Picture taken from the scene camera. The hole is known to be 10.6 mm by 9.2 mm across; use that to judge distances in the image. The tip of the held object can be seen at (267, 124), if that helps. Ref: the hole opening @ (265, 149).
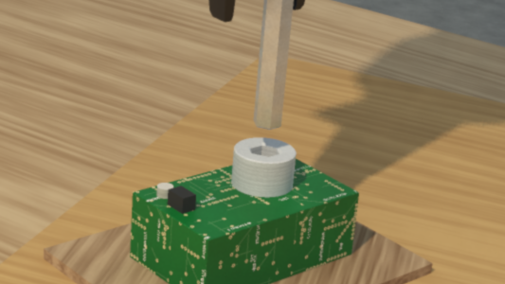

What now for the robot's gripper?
It's lined up and straight, so push it straight in.
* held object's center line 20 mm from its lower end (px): (272, 69)
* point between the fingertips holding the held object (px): (257, 12)
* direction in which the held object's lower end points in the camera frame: [-0.12, 0.90, 0.42]
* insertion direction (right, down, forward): [-0.11, 0.90, 0.42]
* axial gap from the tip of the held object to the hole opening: 9.1 mm
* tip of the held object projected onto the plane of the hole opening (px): (264, 149)
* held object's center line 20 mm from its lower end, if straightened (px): (272, 69)
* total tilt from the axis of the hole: 0 degrees
